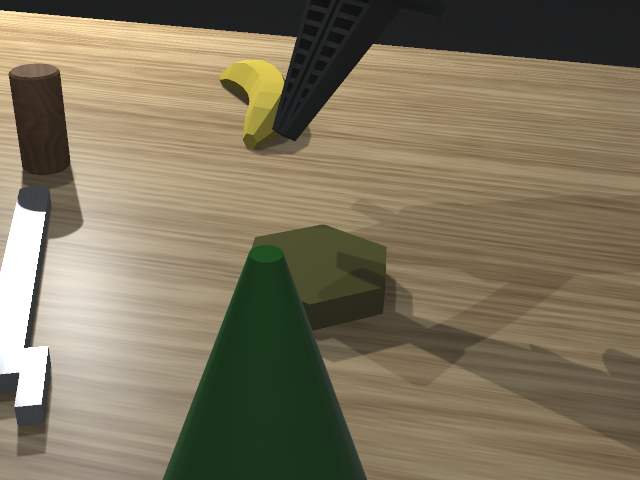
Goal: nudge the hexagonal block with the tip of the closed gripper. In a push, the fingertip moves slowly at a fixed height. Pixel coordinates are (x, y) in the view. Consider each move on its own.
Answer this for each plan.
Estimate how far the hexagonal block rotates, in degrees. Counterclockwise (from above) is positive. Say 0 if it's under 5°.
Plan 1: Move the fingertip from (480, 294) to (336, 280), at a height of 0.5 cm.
0
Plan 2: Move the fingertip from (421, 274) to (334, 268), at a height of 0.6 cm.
17
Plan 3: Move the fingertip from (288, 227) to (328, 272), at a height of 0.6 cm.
-14
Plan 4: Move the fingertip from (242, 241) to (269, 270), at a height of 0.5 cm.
13
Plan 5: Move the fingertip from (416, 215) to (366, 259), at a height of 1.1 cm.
-11
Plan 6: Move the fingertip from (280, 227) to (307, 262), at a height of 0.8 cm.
0
